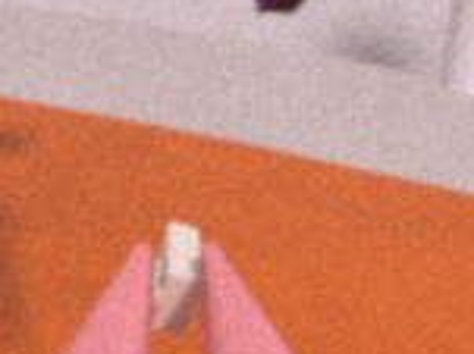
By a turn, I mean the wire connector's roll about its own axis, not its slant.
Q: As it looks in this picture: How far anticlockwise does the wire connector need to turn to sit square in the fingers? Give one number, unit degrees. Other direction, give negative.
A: 17
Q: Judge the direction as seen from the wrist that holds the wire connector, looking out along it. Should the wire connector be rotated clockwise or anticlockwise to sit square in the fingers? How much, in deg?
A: Anticlockwise, 17°
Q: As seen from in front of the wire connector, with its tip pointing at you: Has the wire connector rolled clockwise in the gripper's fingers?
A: No
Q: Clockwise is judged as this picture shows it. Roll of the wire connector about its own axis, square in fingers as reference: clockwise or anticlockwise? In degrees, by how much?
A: Clockwise, 17°
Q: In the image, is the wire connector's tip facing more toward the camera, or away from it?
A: Away
